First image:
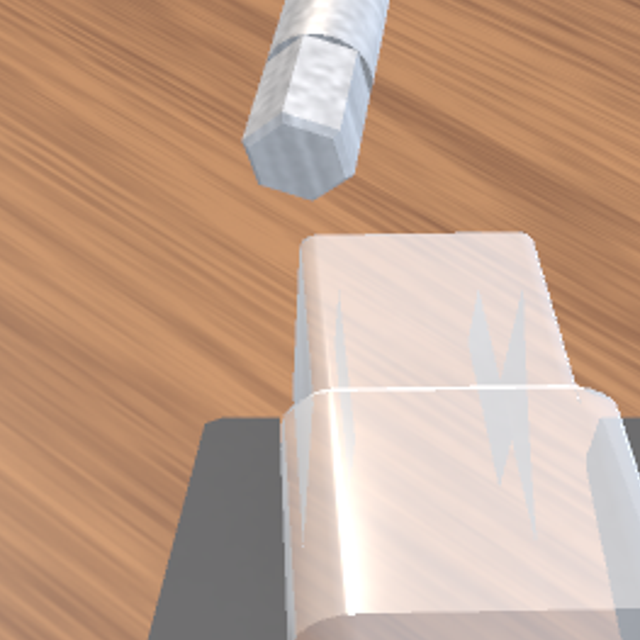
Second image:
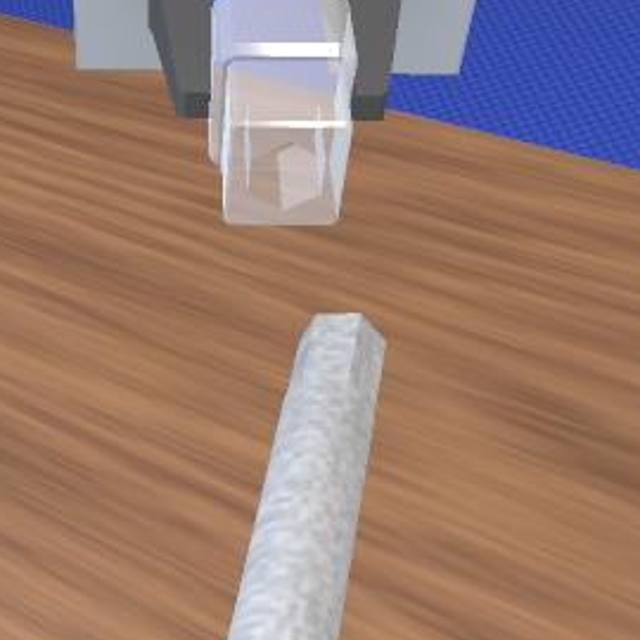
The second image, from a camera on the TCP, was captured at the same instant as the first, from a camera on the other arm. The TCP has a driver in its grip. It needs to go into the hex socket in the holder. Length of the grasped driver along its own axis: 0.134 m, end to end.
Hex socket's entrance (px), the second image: [285, 177]
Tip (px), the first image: [296, 162]
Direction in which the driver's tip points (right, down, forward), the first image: [-0.20, 0.70, -0.68]

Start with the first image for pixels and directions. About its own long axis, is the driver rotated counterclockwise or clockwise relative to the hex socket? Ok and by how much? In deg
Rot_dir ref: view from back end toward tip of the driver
Clockwise, 17°

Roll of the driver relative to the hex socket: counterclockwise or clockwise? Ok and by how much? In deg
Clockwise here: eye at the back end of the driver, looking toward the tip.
Clockwise, 17°
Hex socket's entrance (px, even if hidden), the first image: [404, 316]

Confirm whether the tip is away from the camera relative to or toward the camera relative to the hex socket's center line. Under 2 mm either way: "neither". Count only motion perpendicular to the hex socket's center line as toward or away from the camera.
Away

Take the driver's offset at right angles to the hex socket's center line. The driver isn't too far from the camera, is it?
Yes, it is.

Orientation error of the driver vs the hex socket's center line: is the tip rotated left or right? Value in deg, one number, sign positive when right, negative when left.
-13
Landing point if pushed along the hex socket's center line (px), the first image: [314, 369]
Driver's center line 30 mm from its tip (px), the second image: [295, 577]
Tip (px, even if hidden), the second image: [342, 338]
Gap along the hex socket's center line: 19.5 mm
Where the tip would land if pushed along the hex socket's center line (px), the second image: [328, 211]

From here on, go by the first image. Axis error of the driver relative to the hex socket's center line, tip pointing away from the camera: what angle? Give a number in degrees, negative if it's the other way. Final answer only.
0
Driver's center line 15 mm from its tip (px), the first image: [327, 42]
